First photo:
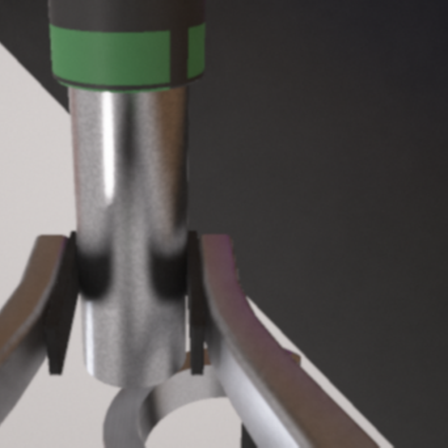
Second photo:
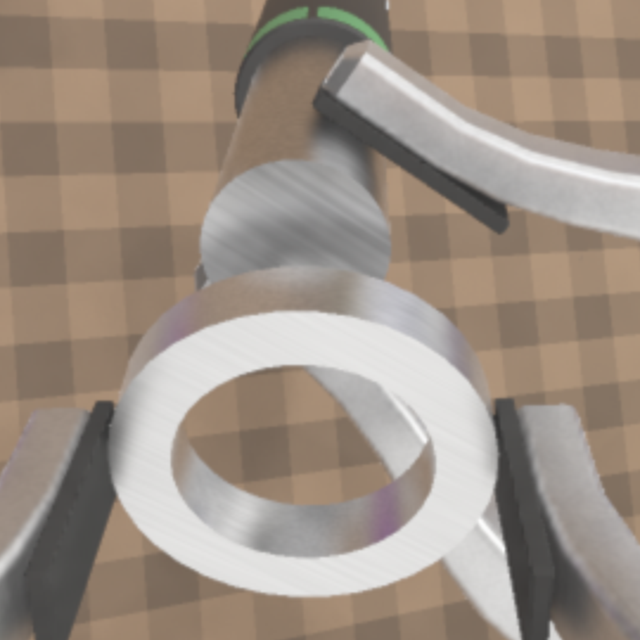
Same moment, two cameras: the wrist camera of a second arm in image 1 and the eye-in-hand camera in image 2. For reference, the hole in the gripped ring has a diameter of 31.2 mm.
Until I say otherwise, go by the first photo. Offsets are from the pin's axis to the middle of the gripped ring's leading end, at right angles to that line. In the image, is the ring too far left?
No
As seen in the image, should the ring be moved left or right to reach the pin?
Left
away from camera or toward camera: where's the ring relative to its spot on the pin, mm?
toward camera, 12.5 mm
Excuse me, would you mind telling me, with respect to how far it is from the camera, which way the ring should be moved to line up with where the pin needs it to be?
Farther from the camera
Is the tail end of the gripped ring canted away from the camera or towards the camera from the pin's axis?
towards
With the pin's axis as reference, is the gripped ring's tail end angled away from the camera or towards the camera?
towards
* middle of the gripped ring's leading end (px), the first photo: (211, 411)
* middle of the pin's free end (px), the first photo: (134, 352)
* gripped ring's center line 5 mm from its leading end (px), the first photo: (214, 431)
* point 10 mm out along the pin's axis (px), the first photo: (135, 388)
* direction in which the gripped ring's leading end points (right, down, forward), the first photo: [-0.13, -0.96, -0.23]
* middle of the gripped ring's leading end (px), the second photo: (306, 416)
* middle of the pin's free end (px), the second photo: (295, 249)
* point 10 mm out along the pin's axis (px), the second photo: (290, 286)
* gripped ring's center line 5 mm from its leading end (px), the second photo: (305, 445)
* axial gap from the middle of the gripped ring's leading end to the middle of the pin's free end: 4.6 mm
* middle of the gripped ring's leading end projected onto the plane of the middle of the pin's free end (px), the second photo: (308, 397)
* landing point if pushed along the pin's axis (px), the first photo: (212, 393)
